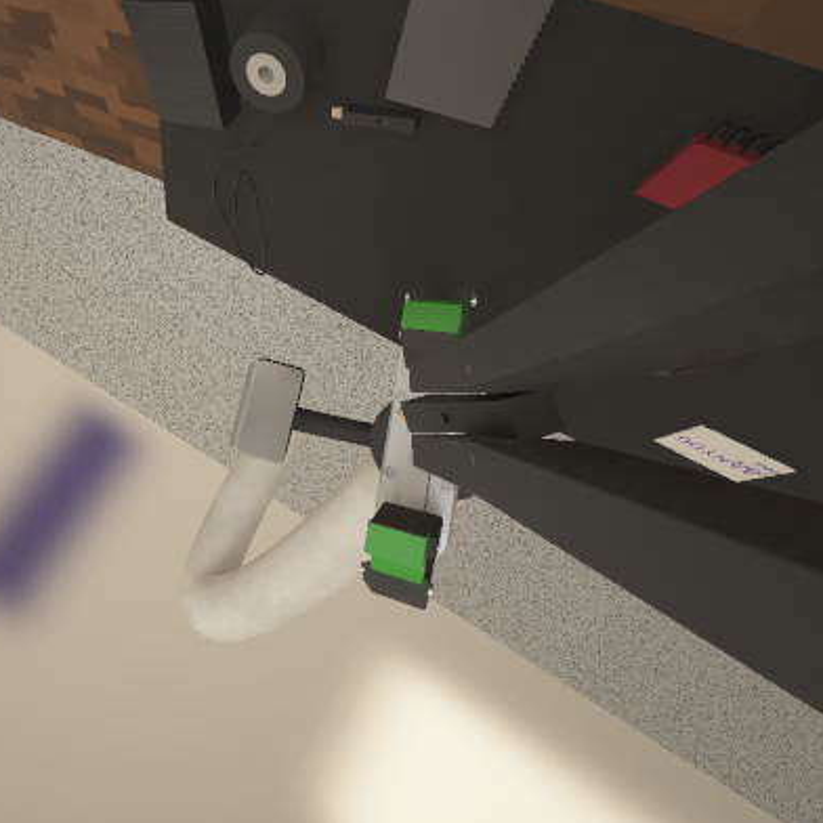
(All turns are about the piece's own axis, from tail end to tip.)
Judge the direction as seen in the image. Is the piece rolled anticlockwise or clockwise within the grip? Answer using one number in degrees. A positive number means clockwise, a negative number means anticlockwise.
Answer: -16.3
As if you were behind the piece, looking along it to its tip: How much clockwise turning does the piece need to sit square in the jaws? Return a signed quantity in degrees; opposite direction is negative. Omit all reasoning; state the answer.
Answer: 16.3
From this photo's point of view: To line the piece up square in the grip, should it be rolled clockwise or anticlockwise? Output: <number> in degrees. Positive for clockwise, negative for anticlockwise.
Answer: 16.3
